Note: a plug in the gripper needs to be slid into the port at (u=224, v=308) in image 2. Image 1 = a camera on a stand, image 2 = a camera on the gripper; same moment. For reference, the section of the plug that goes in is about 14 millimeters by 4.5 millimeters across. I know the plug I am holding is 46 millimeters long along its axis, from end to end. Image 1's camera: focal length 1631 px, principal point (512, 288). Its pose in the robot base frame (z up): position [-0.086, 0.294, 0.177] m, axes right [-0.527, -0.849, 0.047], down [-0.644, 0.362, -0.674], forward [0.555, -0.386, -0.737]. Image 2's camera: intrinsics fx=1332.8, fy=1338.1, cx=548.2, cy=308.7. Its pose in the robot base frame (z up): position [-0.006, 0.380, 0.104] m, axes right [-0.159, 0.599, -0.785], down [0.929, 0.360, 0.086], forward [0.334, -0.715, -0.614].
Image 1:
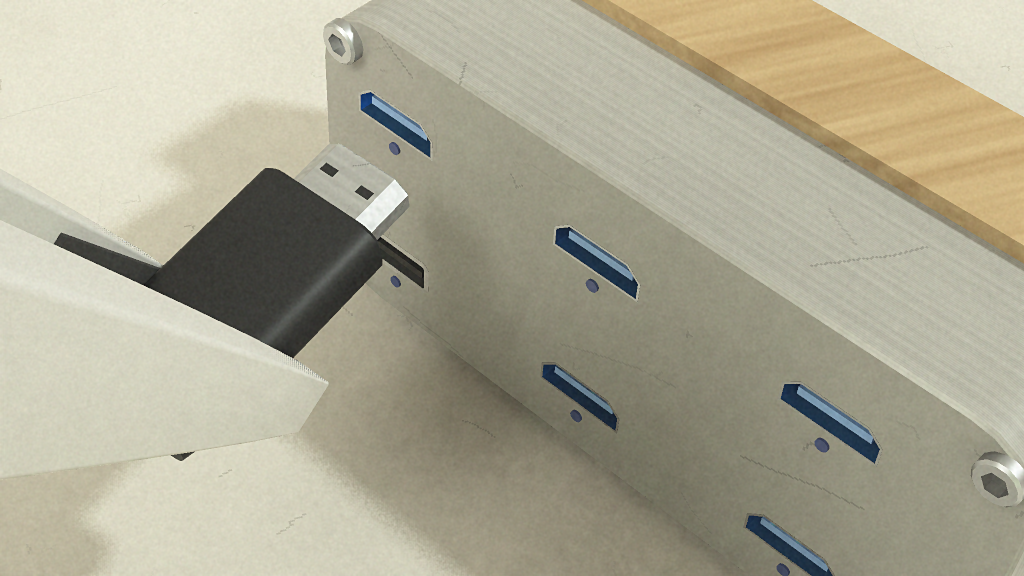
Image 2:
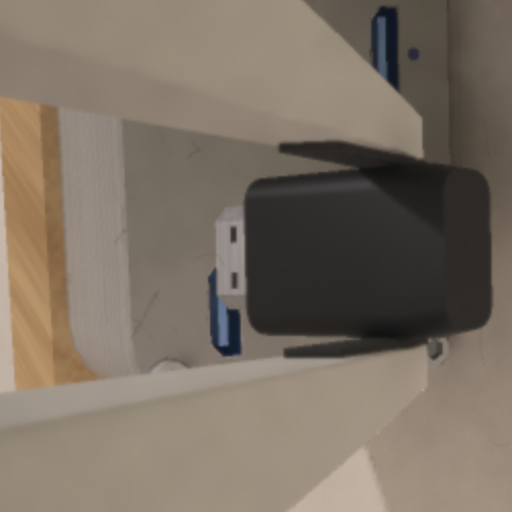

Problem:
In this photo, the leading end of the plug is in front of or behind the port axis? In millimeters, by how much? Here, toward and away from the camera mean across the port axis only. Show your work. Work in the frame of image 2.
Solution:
Image 2: tip at (229, 258), port at (224, 308)
Image 1: tip at (369, 170), port at (395, 121)
Let g be the gap along the axis, d the offset away from image 2's camera, and s the offset downward in image 2
s ≈ -7.1 mm
In image 2 it looks -1.0 mm out along the axis: 0.43 g + 0.9 d + 0.04 s = -1.0
In image 1 it looks 6.5 mm out along the axis: 0.85 g + 0.48 d + 0.21 s = 6.5
Solving: g = 13.5 mm, d = -7.2 mm
Answer: 7.2 mm in front
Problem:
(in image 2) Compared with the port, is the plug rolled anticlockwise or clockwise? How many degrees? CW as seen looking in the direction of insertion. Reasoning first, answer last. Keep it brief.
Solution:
Across its tip, its midline runs from (227, 207) to (230, 309)
Matched to the port, that would run from (225, 207) to (233, 309)
So it's rolled about 4° clockwise
Answer: 4° clockwise
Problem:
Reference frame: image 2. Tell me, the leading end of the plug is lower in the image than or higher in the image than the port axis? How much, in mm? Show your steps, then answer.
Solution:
Tip at (229, 258), port at (224, 308)
Gap along the axis ≈ 13.4 mm
Pushed straight in, it lands at (189, 251)
Its miss has a component of 48.9 px toward the top of the picture
Scale that way ≈ 6.84 px/mm
Offset = 48.9 / 6.84 = 7.1 mm
Answer: 7.1 mm higher
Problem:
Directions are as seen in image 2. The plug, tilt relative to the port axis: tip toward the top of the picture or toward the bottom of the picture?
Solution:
Down
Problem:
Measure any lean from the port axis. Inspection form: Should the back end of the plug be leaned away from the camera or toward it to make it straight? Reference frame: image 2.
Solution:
The back end should be leaned 9° toward the camera.
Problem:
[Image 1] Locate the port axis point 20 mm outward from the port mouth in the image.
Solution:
(290, 189)
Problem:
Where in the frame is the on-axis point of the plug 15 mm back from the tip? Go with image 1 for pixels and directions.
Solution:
(294, 244)
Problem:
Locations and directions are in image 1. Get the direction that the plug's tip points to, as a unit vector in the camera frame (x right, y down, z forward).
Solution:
[0.61, -0.68, 0.40]
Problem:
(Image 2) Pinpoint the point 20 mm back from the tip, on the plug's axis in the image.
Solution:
(322, 254)
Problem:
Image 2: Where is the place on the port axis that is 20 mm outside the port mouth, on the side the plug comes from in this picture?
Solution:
(287, 323)
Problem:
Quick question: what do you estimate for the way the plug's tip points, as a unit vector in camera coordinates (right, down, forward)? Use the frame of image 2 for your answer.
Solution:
[-0.76, 0.00, 0.66]
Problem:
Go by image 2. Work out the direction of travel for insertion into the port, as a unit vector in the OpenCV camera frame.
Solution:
[-0.62, -0.10, 0.78]
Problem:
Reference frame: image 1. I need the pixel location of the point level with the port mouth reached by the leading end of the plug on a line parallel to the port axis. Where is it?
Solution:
(439, 123)
